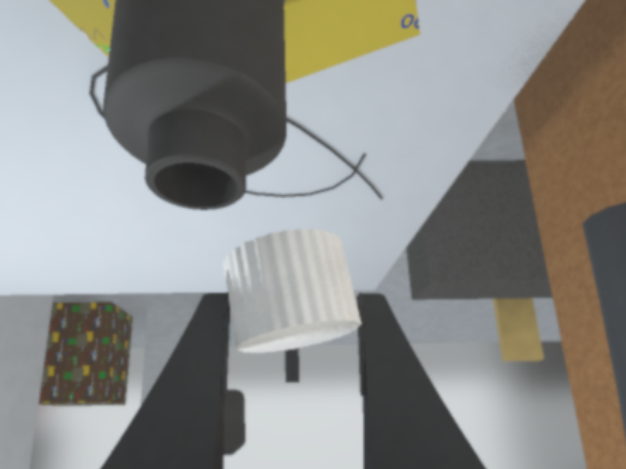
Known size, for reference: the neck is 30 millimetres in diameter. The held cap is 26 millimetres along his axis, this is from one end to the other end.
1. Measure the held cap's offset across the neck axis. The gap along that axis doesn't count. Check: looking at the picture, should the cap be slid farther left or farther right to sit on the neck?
Farther left
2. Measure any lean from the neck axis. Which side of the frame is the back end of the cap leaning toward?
Right
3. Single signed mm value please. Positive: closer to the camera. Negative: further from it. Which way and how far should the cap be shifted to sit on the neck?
4
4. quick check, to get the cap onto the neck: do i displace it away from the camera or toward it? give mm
toward the camera, 4 mm
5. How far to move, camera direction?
4 mm toward the camera.
